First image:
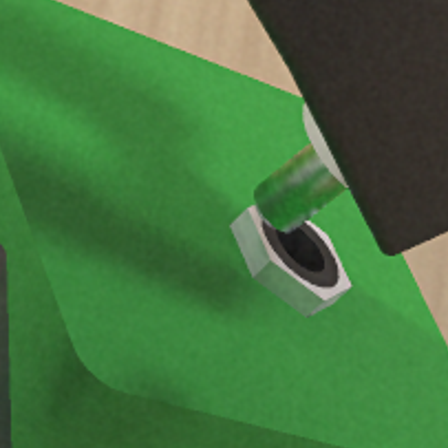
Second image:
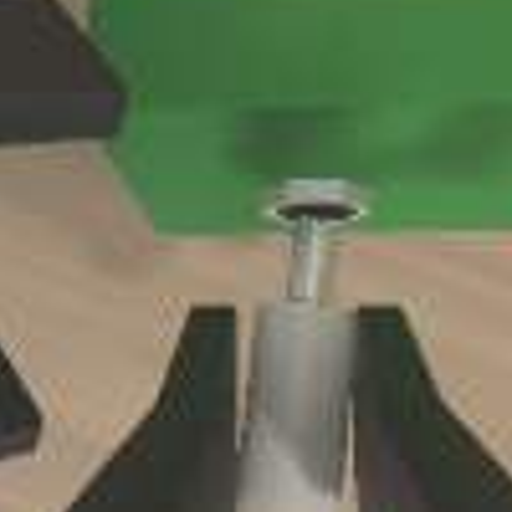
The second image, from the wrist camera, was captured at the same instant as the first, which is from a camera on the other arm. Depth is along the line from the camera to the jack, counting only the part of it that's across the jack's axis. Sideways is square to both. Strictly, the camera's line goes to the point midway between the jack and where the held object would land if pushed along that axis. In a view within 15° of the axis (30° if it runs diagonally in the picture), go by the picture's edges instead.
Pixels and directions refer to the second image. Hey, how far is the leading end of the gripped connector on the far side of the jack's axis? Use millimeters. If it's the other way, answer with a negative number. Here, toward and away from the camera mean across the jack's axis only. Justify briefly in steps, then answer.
The second image: tip at [318, 219], jack at [316, 212]
The first image: tip at [269, 212], jack at [300, 247]
Let g be the gap along the axis, d the offset away from the second image's camera, and s the offset to the right in the second image
s ≈ 0.1 mm
In the second image it looks 0.8 mm out along the axis: 0.97 g + 0.23 d = 0.8
In the first image it looks -4.4 mm across the axis (down is positive): 0.66 d - 0.76 s = -4.4
Solving: g = 2.4 mm, d = -6.6 mm
Final answer: -6.6
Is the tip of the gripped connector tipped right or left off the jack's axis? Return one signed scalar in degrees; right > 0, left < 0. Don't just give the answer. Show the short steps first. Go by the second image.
Tip at [318, 219]
30 mm back along its center line: [290, 474]
If it were straight, that would be at [319, 476]
The difference has a component of 29.0 px left
At about 8.78 px/mm, that's 29.0 / 8.78 = 3.3 mm
Its back end leans asin(3.3 / 30) = 6° that way, so its tip points right
Final answer: 6
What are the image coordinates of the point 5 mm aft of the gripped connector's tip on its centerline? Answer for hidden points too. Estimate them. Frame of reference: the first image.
[306, 183]
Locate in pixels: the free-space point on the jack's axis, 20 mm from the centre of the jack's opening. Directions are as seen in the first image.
[441, 114]
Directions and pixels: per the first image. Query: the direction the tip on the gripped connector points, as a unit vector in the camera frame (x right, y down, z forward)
[-0.67, 0.55, 0.50]
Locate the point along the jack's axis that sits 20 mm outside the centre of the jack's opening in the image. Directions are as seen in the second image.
[317, 375]
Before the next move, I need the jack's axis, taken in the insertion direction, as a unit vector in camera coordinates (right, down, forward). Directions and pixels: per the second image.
[0.00, -0.98, 0.21]
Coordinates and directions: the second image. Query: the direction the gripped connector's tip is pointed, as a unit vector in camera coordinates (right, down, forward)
[0.11, -0.97, 0.20]
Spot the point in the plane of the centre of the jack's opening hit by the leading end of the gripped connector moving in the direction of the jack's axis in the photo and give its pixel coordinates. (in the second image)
[317, 199]
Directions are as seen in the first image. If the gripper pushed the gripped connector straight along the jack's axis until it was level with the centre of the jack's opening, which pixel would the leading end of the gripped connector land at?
[252, 228]
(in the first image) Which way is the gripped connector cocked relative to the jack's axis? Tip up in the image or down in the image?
Up
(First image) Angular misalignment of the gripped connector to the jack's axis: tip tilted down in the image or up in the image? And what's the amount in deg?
Up, 5°
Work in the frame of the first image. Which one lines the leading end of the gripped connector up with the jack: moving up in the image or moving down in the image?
Down
